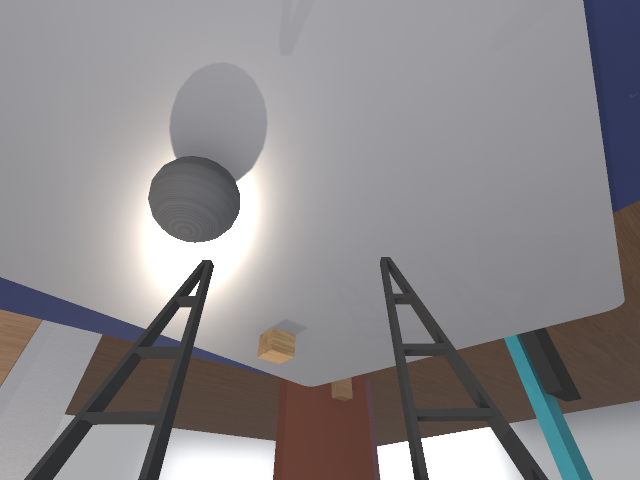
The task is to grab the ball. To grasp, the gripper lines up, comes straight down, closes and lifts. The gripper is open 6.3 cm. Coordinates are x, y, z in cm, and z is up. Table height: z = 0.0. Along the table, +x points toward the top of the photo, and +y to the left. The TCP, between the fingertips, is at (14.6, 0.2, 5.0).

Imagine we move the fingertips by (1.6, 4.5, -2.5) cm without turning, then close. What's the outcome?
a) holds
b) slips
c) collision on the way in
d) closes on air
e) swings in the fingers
b
